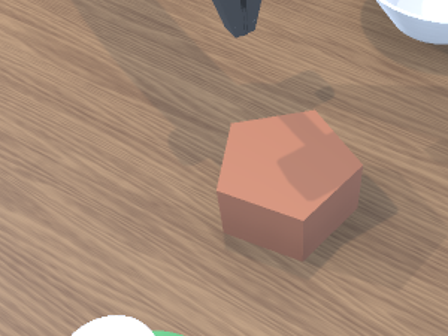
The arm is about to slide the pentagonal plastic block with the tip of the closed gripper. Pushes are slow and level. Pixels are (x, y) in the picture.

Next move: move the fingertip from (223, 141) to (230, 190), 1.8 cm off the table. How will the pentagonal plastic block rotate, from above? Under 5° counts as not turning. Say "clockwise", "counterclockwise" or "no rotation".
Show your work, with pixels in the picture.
In the picture, it goes mostly down.
The center of mass is at (286, 182).
The push's line passes left of the center of mass.
Pushing down, left of the center of mass, turns it counterclockwise.
Answer: counterclockwise
